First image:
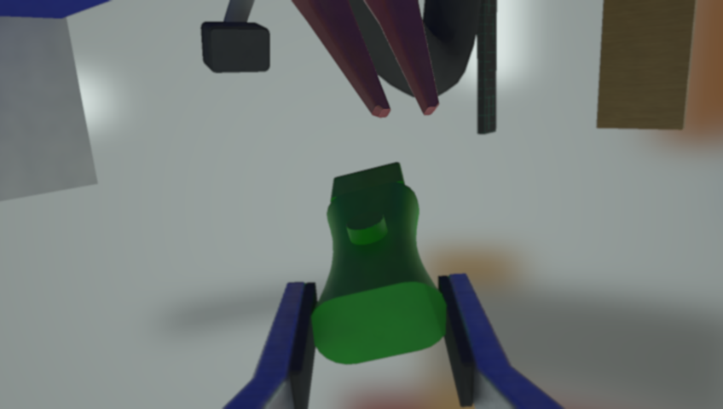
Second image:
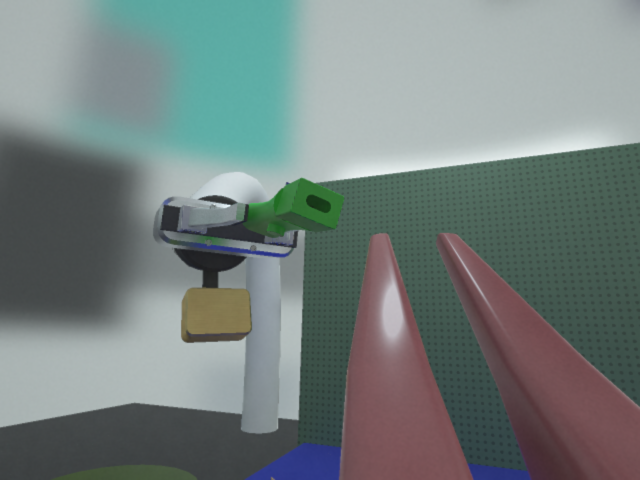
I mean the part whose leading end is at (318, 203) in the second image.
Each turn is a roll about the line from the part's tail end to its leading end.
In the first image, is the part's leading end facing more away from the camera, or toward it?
Away

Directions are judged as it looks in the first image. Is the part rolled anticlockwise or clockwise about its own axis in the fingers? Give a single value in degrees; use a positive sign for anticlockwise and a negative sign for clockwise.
11

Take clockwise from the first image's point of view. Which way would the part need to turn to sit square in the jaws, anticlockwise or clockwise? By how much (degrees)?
11° clockwise

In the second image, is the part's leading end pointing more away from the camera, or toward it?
Toward

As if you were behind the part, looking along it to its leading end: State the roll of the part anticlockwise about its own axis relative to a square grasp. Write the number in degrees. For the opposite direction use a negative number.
11
